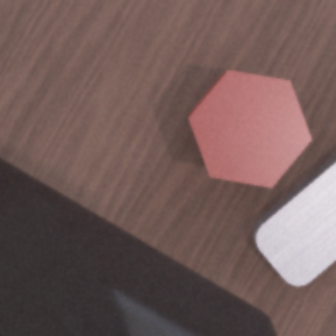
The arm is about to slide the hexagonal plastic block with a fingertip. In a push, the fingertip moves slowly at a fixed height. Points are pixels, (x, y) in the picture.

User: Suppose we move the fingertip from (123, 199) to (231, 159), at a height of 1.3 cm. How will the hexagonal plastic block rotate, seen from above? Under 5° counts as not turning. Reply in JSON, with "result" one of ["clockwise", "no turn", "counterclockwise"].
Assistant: {"result": "counterclockwise"}
